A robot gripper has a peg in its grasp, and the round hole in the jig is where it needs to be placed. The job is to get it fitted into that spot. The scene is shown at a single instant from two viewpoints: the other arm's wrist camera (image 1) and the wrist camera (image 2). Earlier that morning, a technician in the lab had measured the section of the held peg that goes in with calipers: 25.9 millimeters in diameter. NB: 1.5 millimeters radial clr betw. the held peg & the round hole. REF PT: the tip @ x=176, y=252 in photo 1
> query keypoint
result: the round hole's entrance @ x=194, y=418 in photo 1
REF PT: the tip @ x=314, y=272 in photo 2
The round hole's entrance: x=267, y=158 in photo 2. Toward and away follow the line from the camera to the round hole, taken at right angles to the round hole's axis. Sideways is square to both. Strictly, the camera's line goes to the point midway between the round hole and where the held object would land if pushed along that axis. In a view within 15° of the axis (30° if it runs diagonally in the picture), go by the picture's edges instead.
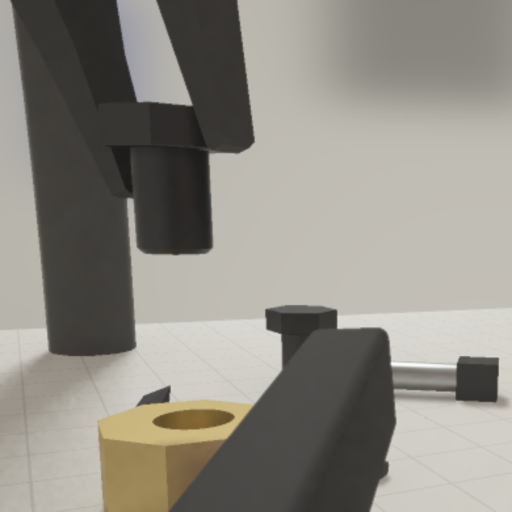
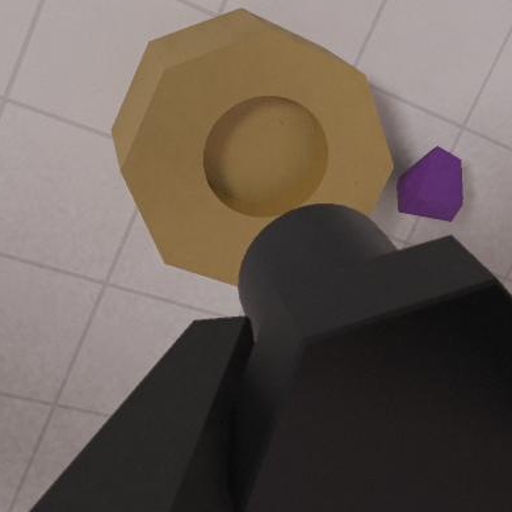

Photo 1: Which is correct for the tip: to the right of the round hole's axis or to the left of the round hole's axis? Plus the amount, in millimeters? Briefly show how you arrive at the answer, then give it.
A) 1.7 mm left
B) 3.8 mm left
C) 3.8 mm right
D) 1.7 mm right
Tip at x=176, y=252, round hole at x=194, y=418
Gap along the axis ≈ 61.4 mm
Pushed straight in, it lands at x=183, y=416
Its miss has a component of 10.9 px to the left
Scale that way ≈ 2.85 px/mm
Offset = 10.9 / 2.85 = 3.8 mm
Final answer: B

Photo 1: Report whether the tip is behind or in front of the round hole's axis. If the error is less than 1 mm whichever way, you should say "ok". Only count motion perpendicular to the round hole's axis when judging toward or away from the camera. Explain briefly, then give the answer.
Photo 1: tip at x=176, y=252, round hole at x=194, y=418
Photo 2: tip at x=314, y=272, round hole at x=267, y=158
Let g be the gap along the axis, d the offset away from photo 1's camera, and s the offset to the right in photo 1
s ≈ -3.8 mm
In photo 1 it looks 60.4 mm out along the axis: 0.96 g + 0.26 d = 60.4
In photo 2 it looks 19.5 mm out along the axis: 0.36 g - 0.87 d - 0.34 s = 19.5
Solving: g = 61.7 mm, d = 4.6 mm
Final answer: behind

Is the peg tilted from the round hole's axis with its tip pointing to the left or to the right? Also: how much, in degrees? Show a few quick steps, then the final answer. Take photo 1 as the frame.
Tip at x=176, y=252
30 mm back along its center line: x=171, y=167
If it were straight, that would be at x=172, y=167
The difference has a component of 1.0 px to the left
At about 3.05 px/mm, that's 1.0 / 3.05 = 0.3 mm
Its back end leans asin(0.3 / 30) = 1° that way, so its tip points to the right
Final answer: right, 1°

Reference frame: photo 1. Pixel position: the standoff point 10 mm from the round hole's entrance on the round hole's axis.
x=193, y=393

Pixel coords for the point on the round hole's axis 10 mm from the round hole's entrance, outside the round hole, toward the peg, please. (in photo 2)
x=277, y=171

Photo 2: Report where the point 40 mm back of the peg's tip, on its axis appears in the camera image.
x=397, y=405

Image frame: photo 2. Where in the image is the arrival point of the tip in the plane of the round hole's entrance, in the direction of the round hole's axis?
x=242, y=162

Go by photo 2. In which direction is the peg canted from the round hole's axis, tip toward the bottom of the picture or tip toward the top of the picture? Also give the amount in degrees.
up, 1°

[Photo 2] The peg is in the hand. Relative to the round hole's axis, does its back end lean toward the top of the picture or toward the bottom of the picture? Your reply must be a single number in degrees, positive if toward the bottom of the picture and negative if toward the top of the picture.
1
